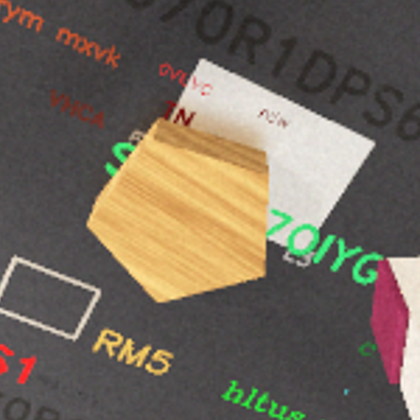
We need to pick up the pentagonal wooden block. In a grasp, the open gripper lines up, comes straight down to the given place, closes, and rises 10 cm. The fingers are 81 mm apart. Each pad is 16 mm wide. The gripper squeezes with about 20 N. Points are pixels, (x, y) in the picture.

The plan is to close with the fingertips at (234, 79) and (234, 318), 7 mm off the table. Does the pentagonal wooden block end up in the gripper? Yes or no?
Yes
